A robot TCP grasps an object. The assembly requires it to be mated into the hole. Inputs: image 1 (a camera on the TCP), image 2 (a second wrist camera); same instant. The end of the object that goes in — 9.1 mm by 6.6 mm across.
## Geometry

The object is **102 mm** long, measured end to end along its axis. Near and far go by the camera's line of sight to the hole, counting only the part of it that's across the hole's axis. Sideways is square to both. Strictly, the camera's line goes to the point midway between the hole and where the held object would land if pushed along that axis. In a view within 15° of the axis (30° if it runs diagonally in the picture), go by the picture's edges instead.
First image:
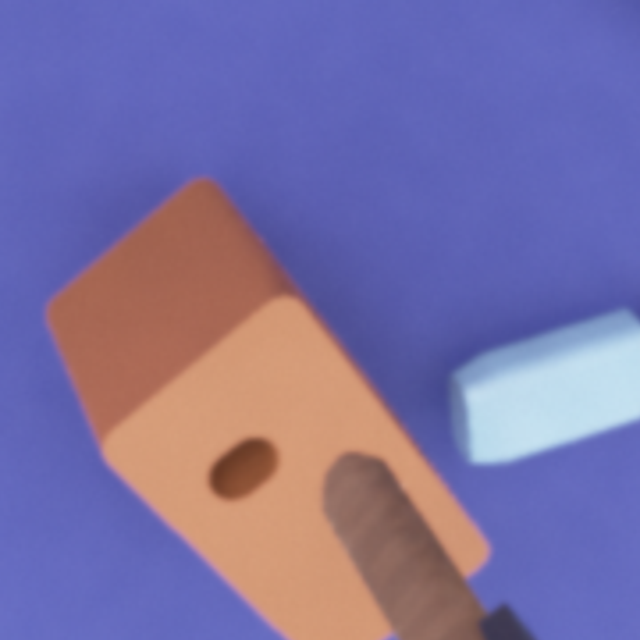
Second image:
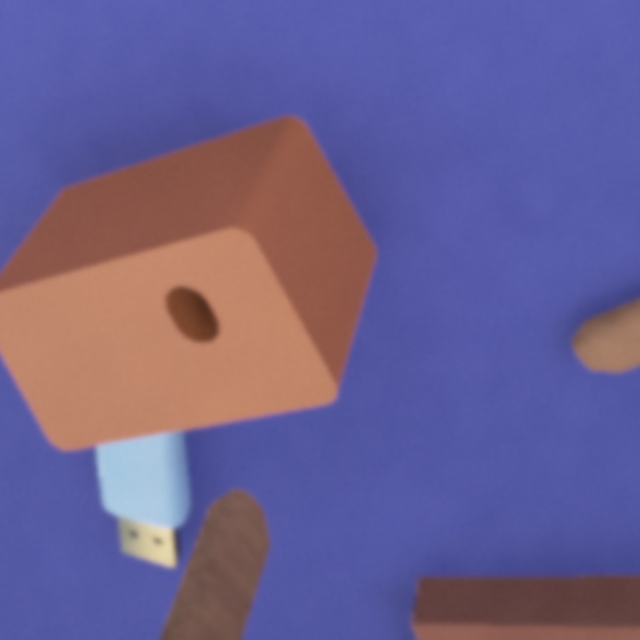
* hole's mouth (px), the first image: (243, 469)
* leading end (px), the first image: (344, 471)
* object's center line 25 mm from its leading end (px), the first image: (427, 603)
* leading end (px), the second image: (246, 506)
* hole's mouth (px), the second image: (192, 314)
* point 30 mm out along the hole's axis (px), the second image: (128, 446)
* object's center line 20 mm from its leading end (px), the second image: (203, 629)
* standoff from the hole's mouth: 28.7 mm
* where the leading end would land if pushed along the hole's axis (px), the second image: (294, 368)
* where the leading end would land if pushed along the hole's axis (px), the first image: (267, 350)
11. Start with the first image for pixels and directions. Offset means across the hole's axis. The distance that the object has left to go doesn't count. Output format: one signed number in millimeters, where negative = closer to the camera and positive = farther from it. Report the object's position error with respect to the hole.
-13.6
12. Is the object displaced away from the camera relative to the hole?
No
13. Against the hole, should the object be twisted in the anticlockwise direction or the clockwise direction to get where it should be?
clockwise
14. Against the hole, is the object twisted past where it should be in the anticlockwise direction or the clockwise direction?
anticlockwise
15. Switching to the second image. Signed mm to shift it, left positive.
17.1 mm
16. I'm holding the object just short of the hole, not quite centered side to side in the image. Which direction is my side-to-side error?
Rightward.
